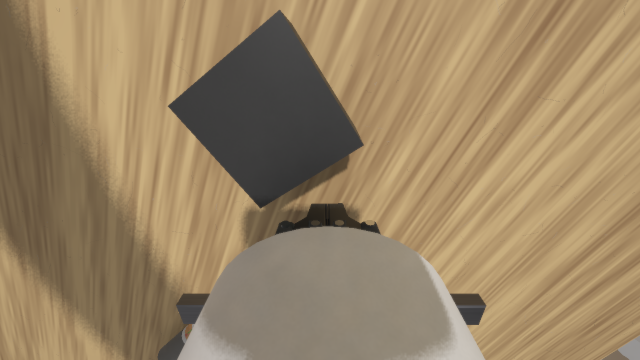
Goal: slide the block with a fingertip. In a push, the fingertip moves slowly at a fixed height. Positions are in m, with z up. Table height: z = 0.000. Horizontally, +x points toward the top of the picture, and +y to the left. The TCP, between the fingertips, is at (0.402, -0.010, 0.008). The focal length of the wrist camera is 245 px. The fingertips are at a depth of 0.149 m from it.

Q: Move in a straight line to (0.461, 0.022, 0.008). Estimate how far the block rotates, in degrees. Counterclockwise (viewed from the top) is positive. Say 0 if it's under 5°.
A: -33

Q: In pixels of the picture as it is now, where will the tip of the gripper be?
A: (266, 119)

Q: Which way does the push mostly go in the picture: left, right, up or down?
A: up

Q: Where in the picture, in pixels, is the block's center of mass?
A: (275, 117)

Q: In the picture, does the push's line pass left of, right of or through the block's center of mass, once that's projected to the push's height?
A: Left of it
